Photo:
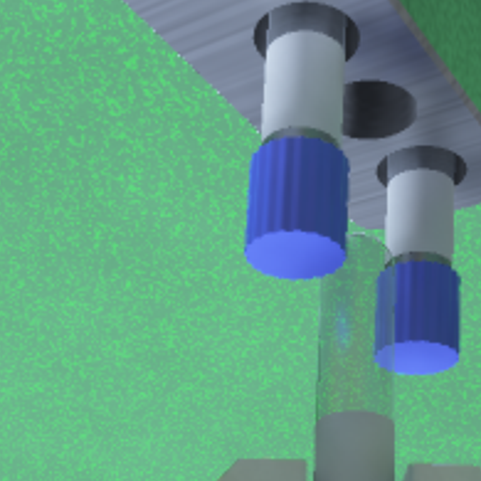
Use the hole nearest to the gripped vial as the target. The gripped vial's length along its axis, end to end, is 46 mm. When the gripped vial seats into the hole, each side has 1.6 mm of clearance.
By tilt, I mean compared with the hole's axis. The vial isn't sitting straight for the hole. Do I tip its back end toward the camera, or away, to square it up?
Away
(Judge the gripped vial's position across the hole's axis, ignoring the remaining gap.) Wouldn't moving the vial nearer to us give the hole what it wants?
No
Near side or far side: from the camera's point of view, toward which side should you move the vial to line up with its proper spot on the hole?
Far side
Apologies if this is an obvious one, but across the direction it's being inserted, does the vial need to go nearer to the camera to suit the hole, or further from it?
further
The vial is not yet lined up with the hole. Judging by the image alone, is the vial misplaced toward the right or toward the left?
Toward the left
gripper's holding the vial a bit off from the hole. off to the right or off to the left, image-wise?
to the left
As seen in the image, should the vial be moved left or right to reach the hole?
Right
